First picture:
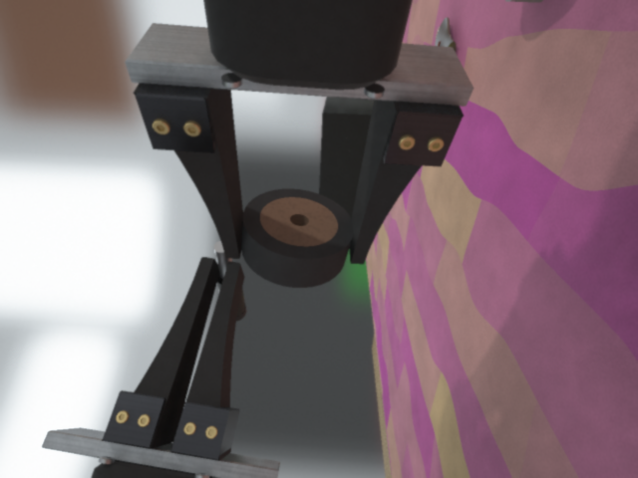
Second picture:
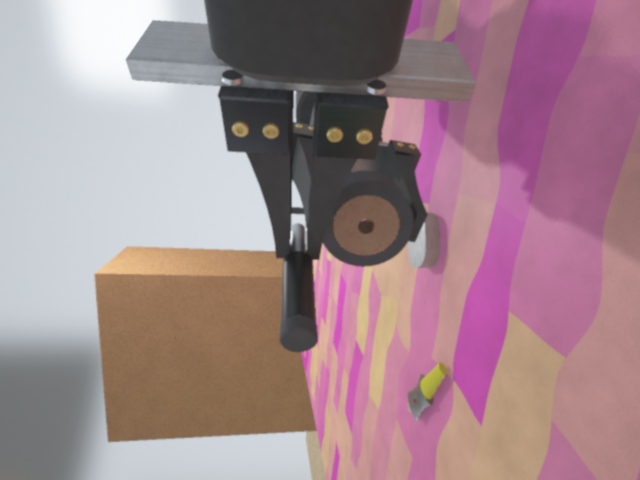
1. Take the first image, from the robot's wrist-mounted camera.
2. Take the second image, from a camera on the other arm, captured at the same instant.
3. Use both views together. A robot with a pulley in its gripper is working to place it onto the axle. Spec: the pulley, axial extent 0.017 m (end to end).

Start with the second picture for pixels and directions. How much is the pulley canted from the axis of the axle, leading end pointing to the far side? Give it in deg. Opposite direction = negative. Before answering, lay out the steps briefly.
Leading end at (366, 226)
10 mm back along its center line: (364, 218)
If it were straight, that would be at (363, 215)
The difference has a component of 3.2 px to the far side
At about 1.59 px/mm, that's 3.2 / 1.59 = 2.0 mm
Its rear end leans asin(2.0 / 10) = 12° that way, so its leading end points to the near side
So: -12
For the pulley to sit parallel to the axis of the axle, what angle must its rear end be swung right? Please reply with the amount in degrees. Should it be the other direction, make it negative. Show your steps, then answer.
Leading end at (366, 226)
10 mm back along its center line: (364, 218)
If it were straight, that would be at (363, 215)
The difference has a component of 0.6 px right
At about 1.94 px/mm, that's 0.6 / 1.94 = 0.3 mm
Its rear end leans asin(0.3 / 10) = 2° that way, so its leading end points left
So: -2
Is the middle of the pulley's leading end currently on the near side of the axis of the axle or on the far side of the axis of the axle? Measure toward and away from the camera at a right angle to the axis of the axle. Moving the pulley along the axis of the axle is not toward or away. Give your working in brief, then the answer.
The second picture: leading end at (366, 226), axle at (297, 229)
The first picture: leading end at (294, 249), axle at (221, 246)
Let g be the gap along the axis, d the offset away from the second picture's camera, and s the offset to the right in the second picture
s ≈ 33.0 mm
In the second picture it looks 1.0 mm out along the axis: 0.59 g - 0.8 d + 0.13 s = 1.0
In the first picture it looks -8.0 mm out along the axis: 0.63 g + 0.62 d - 0.48 s = -8.0
Solving: g = 4.9 mm, d = 7.7 mm
So: far side
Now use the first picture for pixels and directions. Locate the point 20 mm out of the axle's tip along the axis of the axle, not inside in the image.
(215, 217)
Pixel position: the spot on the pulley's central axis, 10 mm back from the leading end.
(297, 232)
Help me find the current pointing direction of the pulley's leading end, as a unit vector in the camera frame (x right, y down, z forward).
[-0.17, 0.75, 0.64]
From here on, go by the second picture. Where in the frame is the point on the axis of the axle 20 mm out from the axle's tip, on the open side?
(297, 206)
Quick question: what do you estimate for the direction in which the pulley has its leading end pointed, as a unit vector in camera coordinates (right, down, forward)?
[0.00, 0.45, -0.90]
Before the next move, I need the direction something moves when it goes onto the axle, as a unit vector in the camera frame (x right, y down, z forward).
[0.05, 0.61, -0.79]
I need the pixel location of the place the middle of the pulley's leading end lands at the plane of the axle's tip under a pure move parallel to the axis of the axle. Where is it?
(367, 232)
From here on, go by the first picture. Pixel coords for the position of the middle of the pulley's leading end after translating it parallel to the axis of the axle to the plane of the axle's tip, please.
(294, 256)
